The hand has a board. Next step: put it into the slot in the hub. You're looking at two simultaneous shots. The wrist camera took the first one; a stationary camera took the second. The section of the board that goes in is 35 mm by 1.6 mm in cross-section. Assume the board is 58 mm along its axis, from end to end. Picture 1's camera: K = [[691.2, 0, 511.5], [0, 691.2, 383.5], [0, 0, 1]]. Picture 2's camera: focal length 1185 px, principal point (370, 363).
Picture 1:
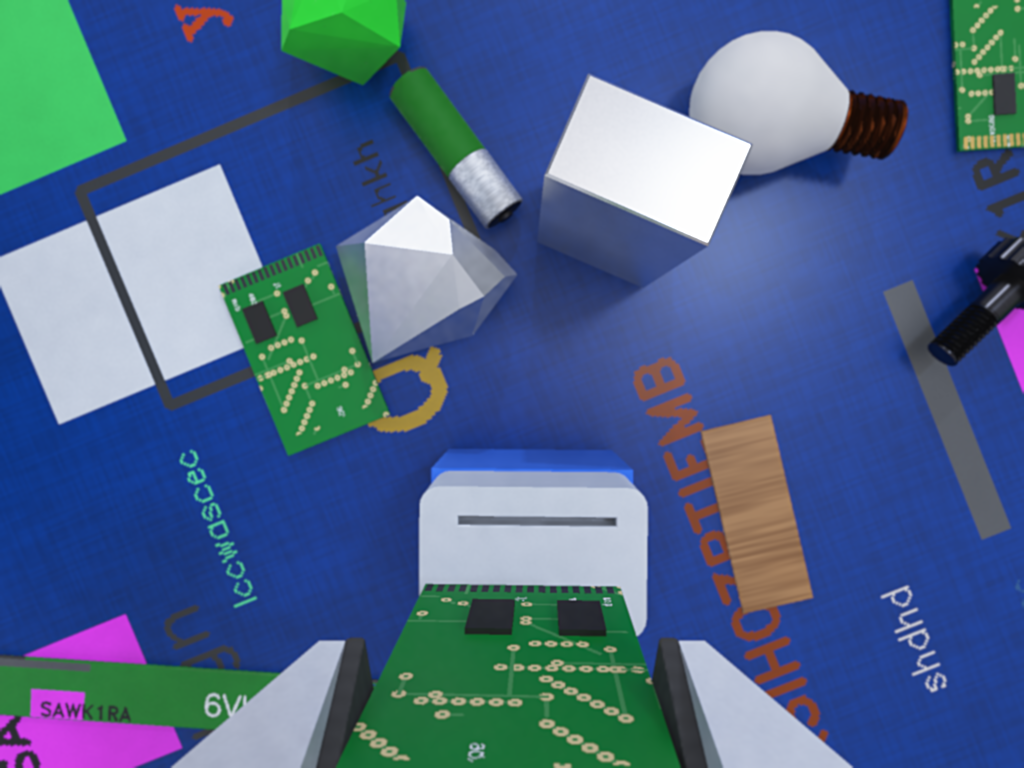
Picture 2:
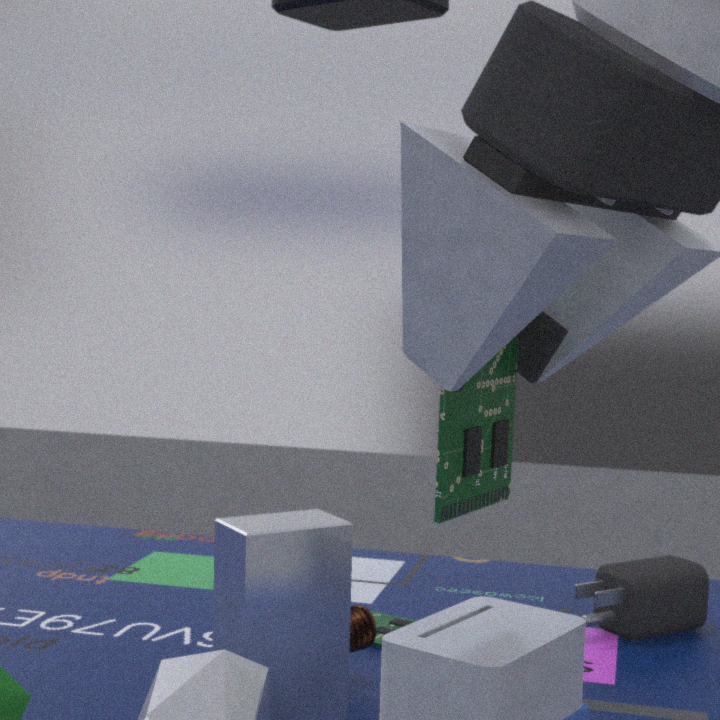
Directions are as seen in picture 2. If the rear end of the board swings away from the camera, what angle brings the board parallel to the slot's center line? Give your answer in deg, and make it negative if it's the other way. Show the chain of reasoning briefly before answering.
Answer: If it were straight, the board would be seen about 78° from end-on
It's seen about 76° from end-on
Its rear end leans 78 - 76 = 2° nearer to the camera, so its tip points further from the camera
=> 2

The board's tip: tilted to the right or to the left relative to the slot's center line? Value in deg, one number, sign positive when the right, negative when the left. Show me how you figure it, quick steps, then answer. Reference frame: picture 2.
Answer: Tip at (473, 510)
30 mm back along its center line: (479, 393)
If it were straight, that would be at (478, 392)
The difference has a component of 1.3 px to the right
At about 4.01 px/mm, that's 1.3 / 4.01 = 0.3 mm
Its rear end leans asin(0.3 / 30) = 1° that way, so its tip points to the left
=> -1

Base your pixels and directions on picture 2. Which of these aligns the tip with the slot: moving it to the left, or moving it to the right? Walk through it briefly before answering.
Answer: Tip at (473, 510), slot at (457, 620)
Gap along the axis ≈ 30.4 mm
Pushed straight in, it lands at (469, 627)
Its miss has a component of 11.6 px to the right
Scale that way ≈ 3.9 px/mm
Offset = 11.6 / 3.9 = 3.0 mm
=> left

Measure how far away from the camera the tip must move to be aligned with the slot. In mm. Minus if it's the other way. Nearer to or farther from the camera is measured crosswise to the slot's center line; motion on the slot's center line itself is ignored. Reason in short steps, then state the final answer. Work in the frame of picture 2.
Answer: Picture 2: tip at (473, 510), slot at (457, 620)
Picture 1: tip at (522, 588), slot at (537, 521)
Let g be the gap along the axis, d the offset away from picture 2's camera, and s the offset to the right in picture 2
s ≈ 3.0 mm
In picture 2 it looks 27.4 mm out along the axis: 0.96 g + 0.29 d = 27.4
In picture 1 it looks -3.8 mm across the axis (right is positive): 0.91 d + 0.42 s = -3.8
Solving: g = 30.2 mm, d = -5.6 mm
=> 5.6
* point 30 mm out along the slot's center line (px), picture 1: (540, 558)
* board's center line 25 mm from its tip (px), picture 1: (517, 649)
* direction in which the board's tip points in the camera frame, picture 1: [0.04, -0.05, 1.00]
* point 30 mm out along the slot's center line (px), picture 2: (462, 506)
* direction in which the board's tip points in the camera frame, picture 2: [-0.04, 0.99, 0.13]
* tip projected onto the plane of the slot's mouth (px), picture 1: (522, 545)

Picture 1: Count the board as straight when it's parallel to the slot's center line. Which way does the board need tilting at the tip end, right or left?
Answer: Left

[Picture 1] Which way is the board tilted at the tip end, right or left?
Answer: Right
